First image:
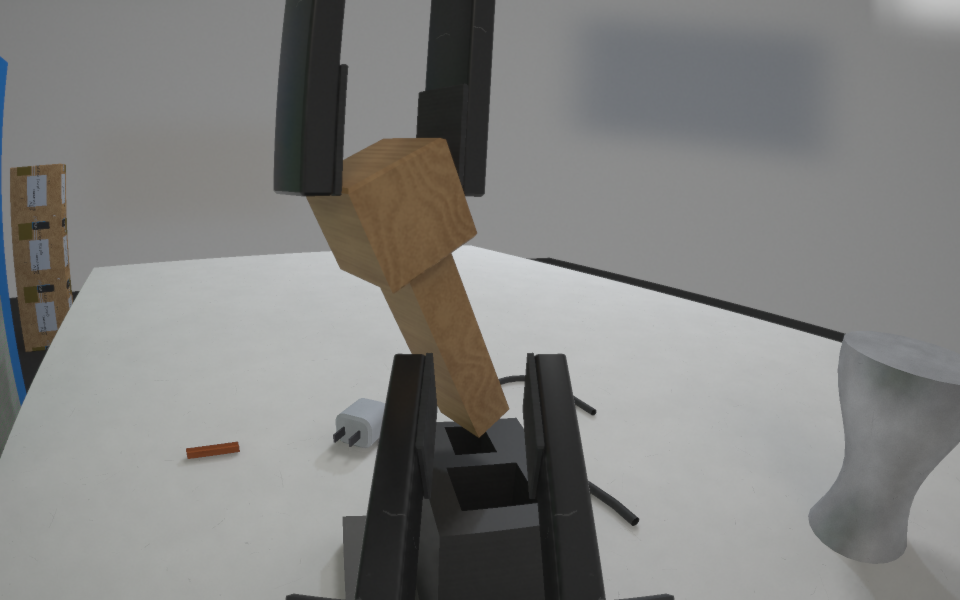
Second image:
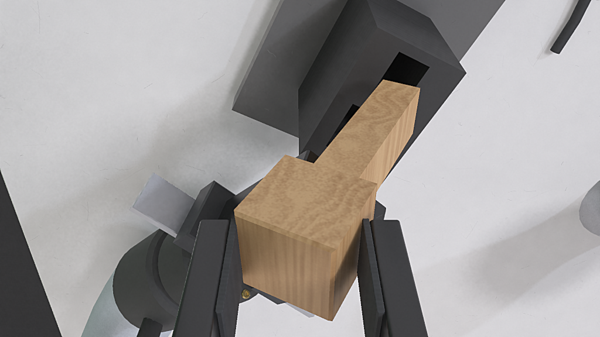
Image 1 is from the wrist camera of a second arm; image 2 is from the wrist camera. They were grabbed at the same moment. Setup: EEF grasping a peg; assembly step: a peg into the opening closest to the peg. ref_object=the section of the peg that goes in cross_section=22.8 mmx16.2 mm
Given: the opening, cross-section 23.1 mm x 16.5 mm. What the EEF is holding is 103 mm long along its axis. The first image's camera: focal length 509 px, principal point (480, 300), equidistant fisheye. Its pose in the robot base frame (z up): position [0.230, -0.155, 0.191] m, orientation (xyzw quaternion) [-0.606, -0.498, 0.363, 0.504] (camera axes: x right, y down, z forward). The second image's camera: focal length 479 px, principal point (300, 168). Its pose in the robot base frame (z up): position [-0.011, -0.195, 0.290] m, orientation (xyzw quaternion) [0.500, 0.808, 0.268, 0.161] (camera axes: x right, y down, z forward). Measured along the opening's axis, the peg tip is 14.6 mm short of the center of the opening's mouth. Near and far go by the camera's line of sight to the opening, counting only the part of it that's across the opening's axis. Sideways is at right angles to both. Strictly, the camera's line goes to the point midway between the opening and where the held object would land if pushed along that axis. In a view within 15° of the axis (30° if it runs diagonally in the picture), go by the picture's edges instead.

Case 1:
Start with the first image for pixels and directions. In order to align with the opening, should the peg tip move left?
Yes
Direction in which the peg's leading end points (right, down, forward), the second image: [0.47, -0.55, 0.69]
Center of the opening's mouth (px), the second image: (400, 80)
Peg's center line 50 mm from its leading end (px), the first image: (430, 310)
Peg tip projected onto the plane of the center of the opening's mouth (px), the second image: (393, 90)
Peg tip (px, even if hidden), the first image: (475, 413)
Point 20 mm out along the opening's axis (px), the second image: (408, 101)

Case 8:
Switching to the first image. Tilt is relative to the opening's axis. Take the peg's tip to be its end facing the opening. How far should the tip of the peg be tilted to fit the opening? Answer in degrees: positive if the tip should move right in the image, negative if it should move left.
-19°

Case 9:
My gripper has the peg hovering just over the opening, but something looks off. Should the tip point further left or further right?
Further left.
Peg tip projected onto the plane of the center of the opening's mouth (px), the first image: (473, 446)
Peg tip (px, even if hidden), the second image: (399, 105)
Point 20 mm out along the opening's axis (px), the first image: (472, 394)

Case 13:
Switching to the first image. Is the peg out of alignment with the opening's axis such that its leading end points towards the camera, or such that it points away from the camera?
Away

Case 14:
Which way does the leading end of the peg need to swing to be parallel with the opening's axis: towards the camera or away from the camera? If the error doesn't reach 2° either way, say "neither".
Towards

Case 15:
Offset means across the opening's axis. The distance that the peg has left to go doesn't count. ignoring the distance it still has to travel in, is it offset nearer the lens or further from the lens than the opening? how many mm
nearer the lens, 5.3 mm
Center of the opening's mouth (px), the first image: (469, 439)
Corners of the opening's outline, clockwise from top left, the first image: (444, 427), (482, 425), (497, 452), (455, 455)
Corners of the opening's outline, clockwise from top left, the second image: (399, 51), (429, 67), (401, 107), (371, 93)

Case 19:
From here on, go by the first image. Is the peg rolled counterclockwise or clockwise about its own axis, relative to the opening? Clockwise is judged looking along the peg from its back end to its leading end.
Counterclockwise

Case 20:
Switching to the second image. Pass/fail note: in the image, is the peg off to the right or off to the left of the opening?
Off to the left

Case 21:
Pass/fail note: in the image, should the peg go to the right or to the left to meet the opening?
To the right
